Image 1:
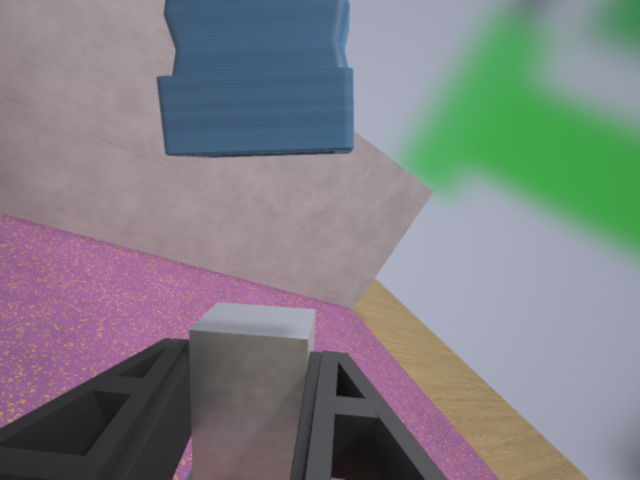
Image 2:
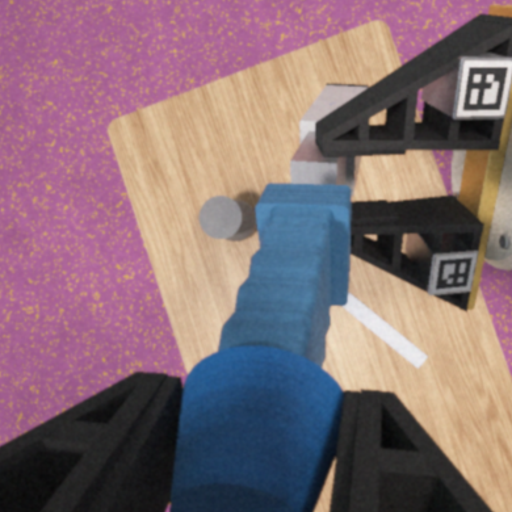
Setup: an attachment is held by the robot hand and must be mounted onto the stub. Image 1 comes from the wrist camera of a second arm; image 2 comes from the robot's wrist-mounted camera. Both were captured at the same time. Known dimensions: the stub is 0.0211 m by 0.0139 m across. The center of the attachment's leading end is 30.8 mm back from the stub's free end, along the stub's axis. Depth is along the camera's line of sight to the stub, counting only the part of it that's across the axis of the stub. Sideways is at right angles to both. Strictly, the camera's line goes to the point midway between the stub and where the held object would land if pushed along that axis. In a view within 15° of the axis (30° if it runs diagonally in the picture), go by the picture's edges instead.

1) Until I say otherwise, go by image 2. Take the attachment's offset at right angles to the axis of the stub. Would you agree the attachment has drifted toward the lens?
Yes
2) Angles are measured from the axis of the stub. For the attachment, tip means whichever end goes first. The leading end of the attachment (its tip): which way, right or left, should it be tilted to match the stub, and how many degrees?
Right, 3°
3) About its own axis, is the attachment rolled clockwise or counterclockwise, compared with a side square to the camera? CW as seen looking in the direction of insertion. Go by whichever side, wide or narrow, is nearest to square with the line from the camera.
counterclockwise
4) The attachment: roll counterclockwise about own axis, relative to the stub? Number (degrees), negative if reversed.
1
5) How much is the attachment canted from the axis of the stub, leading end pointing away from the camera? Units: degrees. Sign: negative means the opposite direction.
-3
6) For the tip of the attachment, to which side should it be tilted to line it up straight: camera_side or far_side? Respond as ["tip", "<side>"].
["tip", "far_side"]
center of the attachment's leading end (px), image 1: [270, 154]
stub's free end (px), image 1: [257, 318]
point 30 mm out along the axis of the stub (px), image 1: [260, 159]
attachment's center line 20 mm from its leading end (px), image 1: [262, 21]
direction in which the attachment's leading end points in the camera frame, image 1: [0.03, 0.98, 0.21]
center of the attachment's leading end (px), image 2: [310, 234]
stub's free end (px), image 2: [313, 195]
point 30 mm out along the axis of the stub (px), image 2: [295, 241]
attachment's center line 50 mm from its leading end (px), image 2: [268, 400]
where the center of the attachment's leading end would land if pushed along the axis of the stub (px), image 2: [326, 188]
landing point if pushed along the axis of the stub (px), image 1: [267, 328]
